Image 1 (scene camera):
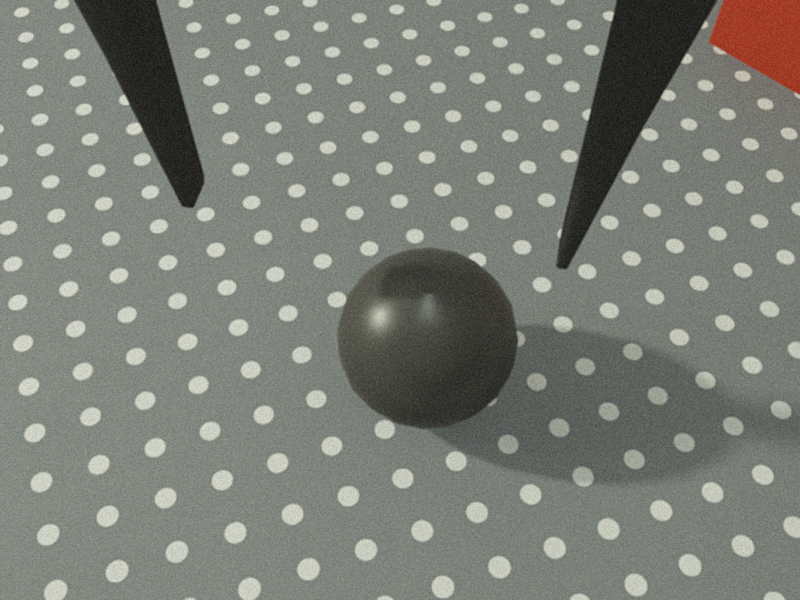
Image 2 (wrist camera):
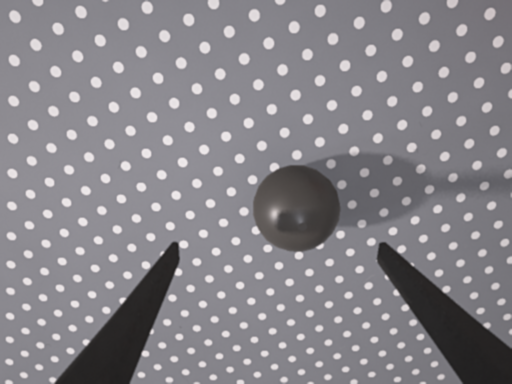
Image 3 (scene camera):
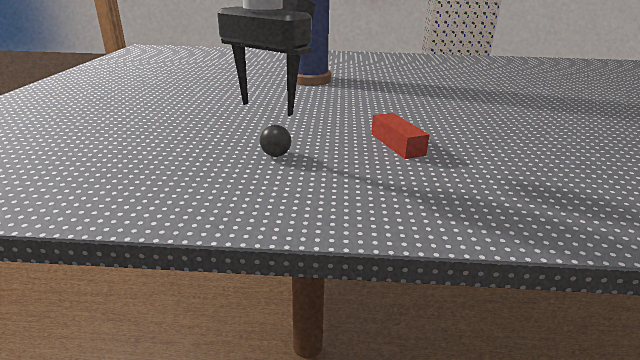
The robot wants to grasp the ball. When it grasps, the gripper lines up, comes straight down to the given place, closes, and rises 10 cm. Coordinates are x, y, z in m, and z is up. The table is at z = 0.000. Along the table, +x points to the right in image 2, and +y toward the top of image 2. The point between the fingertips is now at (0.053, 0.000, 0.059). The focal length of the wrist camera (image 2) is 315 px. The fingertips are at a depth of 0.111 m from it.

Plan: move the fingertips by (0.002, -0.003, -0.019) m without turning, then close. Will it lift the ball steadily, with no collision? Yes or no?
No
